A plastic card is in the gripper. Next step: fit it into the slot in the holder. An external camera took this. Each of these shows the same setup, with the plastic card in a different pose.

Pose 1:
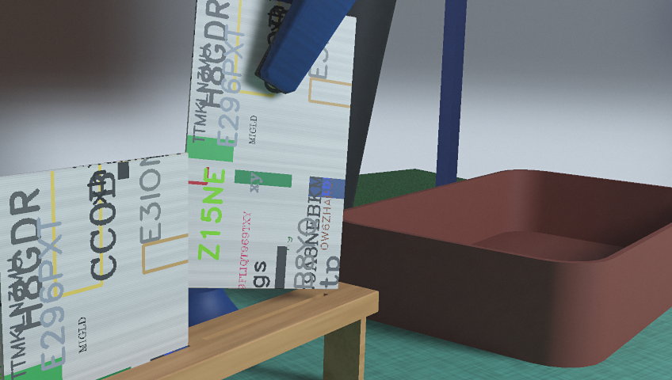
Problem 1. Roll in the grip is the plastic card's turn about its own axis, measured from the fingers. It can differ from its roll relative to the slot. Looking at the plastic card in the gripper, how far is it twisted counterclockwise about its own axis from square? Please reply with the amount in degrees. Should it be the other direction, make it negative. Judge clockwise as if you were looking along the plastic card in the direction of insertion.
0
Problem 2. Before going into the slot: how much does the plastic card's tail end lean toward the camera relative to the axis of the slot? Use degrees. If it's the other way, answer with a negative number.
-12
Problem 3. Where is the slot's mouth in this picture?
(270, 314)
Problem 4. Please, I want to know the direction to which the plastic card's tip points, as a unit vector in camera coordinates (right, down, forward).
[-0.07, 1.00, -0.02]

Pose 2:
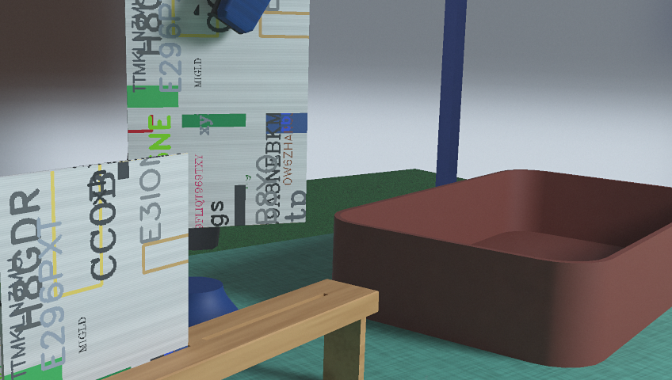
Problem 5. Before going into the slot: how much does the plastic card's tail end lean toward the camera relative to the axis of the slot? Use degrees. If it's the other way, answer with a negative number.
1
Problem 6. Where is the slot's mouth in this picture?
(270, 314)
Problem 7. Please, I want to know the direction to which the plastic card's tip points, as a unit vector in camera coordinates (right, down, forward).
[-0.03, 0.98, 0.19]

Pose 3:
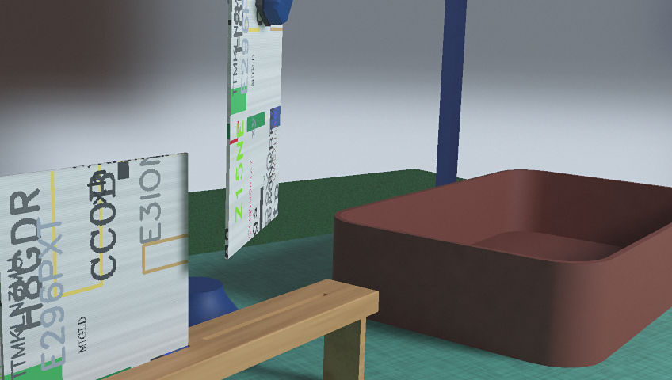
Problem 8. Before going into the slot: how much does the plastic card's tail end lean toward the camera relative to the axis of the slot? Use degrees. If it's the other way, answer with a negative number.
0
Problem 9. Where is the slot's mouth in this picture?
(270, 314)
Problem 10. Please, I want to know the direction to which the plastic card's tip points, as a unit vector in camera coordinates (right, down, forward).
[-0.04, 0.98, 0.18]

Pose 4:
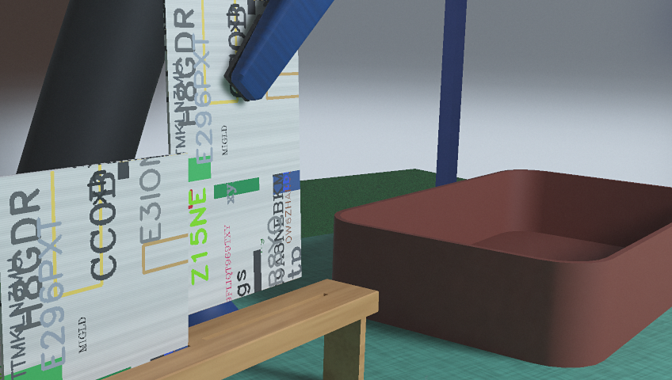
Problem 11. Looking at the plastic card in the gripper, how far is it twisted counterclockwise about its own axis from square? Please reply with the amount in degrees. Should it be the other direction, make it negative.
0
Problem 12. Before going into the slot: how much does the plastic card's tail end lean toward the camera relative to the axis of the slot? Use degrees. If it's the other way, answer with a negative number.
-2
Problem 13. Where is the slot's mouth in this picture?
(270, 314)
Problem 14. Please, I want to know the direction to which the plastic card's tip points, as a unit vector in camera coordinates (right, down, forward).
[0.01, 0.99, 0.15]

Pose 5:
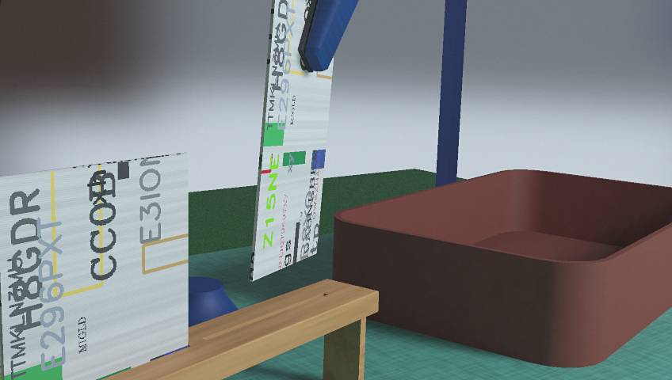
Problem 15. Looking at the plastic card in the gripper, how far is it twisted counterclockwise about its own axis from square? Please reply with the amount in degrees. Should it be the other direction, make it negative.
0
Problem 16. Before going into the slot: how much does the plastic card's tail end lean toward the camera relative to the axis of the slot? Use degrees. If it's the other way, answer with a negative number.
-4
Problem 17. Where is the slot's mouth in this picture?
(270, 314)
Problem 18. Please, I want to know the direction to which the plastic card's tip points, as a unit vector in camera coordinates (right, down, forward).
[-0.09, 0.99, 0.10]

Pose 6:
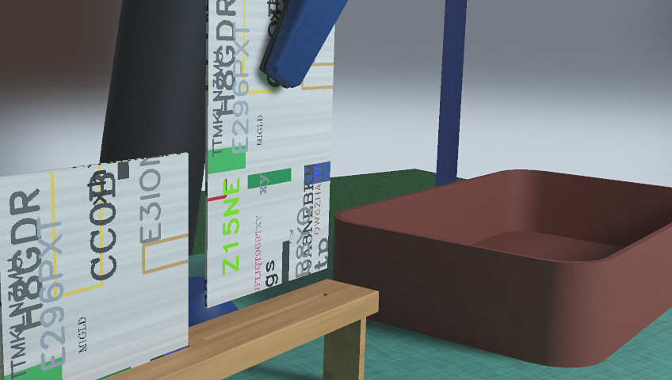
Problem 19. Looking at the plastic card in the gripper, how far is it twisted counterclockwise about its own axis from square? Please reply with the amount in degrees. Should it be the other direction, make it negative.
6
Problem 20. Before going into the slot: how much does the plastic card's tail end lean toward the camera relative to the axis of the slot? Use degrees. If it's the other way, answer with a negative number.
0
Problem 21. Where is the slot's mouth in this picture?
(270, 314)
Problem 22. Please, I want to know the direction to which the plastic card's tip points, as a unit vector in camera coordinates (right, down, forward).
[-0.03, 0.98, 0.18]

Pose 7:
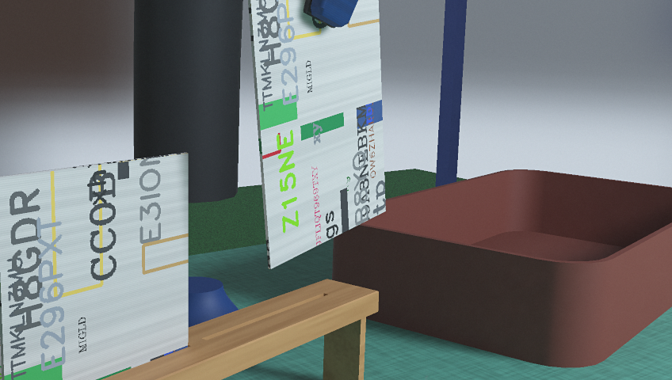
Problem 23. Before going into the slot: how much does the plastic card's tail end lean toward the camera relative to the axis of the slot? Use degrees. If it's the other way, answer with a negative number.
6
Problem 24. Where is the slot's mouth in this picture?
(270, 314)
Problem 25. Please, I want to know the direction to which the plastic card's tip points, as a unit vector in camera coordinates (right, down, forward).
[0.05, 0.96, 0.28]

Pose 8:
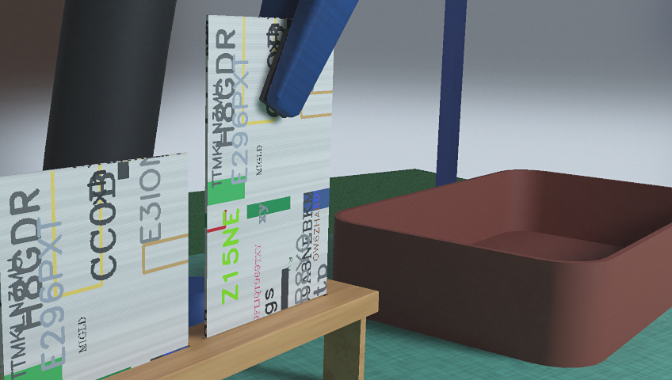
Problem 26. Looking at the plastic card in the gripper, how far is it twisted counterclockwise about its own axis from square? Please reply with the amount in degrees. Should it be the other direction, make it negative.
0
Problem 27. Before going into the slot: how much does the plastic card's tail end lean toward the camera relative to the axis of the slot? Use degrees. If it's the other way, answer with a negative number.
0
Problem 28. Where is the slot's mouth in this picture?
(270, 314)
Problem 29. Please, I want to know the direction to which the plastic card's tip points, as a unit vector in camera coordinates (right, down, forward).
[-0.03, 0.98, 0.18]
